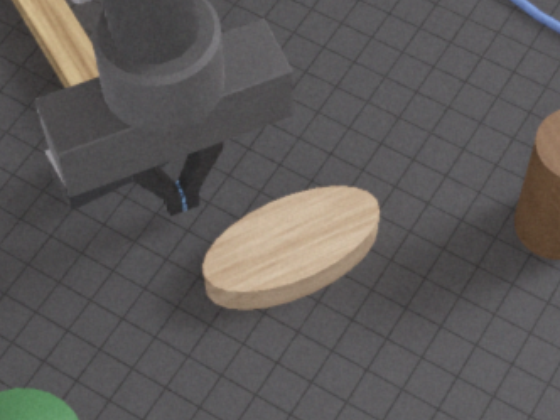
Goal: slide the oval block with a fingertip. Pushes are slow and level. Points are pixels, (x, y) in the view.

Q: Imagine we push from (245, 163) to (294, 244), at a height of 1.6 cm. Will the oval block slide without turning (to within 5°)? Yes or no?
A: Yes
